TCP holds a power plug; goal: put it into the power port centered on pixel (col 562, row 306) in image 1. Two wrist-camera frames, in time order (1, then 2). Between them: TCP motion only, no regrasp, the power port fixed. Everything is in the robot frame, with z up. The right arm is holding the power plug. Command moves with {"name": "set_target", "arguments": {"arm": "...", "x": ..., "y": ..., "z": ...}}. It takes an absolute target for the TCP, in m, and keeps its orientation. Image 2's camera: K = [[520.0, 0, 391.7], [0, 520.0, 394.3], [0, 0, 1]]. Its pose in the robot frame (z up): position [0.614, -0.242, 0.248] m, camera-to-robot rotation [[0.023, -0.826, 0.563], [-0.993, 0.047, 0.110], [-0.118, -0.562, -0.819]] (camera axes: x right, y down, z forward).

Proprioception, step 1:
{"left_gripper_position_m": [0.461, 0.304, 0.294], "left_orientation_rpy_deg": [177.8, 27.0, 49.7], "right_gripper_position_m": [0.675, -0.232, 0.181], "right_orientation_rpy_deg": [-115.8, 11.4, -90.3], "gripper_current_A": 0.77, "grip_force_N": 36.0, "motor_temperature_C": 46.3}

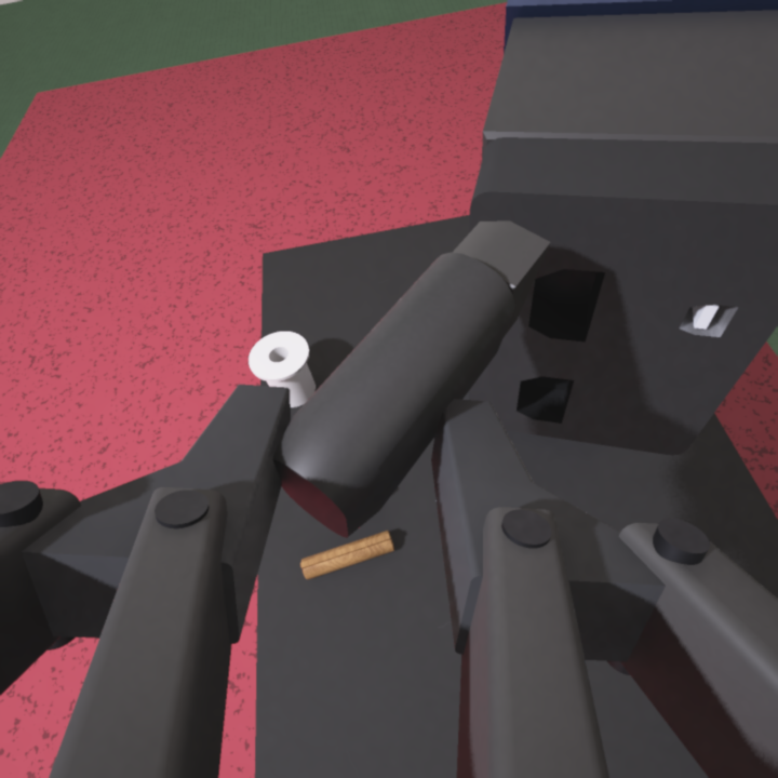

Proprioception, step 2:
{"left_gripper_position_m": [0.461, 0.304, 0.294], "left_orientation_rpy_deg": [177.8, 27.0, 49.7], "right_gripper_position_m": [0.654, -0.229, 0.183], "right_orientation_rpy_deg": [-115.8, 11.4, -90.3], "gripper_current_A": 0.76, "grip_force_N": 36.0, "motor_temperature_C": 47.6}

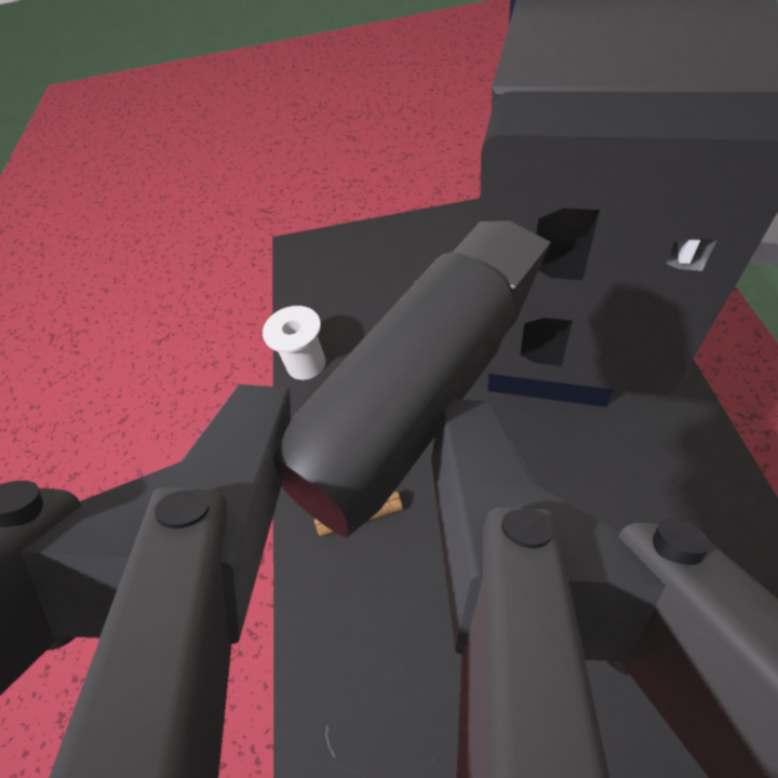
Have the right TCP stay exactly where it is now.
{"name": "set_target", "arguments": {"arm": "right", "x": 0.654, "y": -0.229, "z": 0.183}}
